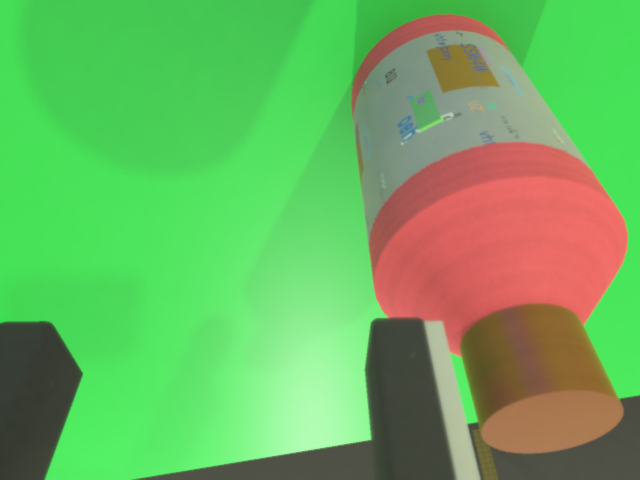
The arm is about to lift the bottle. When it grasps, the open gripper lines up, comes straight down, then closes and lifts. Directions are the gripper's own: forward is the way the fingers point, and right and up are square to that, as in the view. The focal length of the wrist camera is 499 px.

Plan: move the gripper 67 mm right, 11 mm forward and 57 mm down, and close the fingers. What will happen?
The fingers miss it, and close on air.
